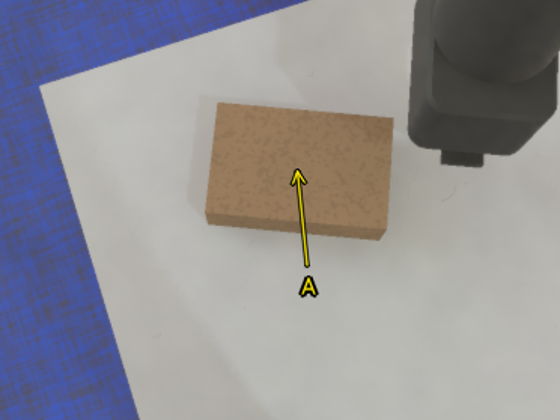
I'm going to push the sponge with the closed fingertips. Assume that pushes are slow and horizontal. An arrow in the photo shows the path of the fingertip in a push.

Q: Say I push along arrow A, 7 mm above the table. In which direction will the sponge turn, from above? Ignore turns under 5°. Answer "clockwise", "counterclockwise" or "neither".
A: neither
